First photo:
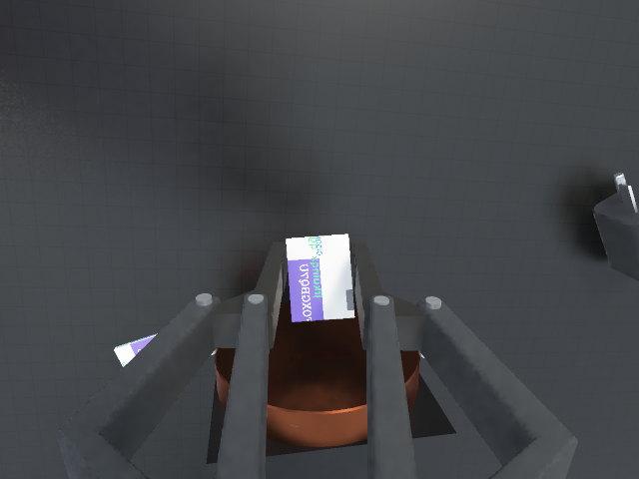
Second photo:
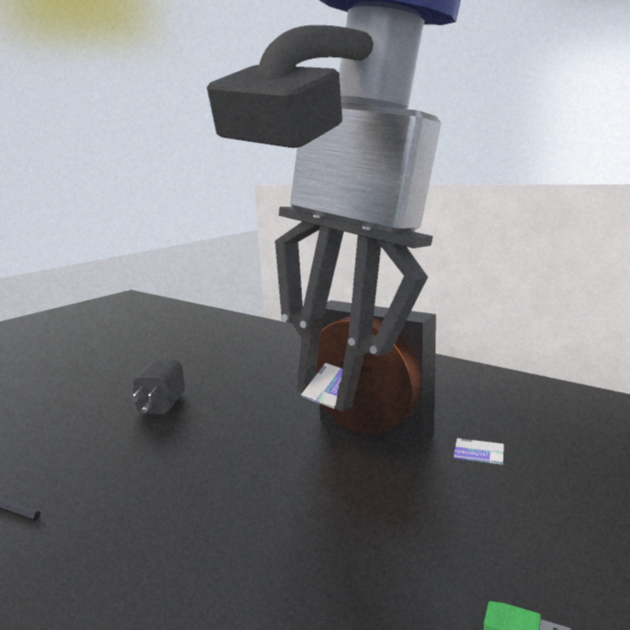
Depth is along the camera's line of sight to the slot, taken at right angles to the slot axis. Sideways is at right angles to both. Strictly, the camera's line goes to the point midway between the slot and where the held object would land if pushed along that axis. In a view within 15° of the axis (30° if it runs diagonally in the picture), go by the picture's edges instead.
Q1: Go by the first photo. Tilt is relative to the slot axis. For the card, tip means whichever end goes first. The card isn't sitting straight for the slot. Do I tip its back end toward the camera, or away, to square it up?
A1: Toward

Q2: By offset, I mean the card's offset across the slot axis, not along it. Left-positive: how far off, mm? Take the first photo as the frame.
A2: -1 mm

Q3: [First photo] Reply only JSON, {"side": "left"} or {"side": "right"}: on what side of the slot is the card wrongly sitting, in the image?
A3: {"side": "right"}

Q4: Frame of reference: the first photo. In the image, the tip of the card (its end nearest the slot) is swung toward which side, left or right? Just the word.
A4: right

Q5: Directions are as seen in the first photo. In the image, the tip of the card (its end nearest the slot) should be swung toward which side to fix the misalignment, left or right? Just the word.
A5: left

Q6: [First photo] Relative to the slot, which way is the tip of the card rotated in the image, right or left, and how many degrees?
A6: Right, 4 degrees

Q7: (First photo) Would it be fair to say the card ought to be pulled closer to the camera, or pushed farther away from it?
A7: pushed

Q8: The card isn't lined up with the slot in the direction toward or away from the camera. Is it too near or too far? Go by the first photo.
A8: Too near
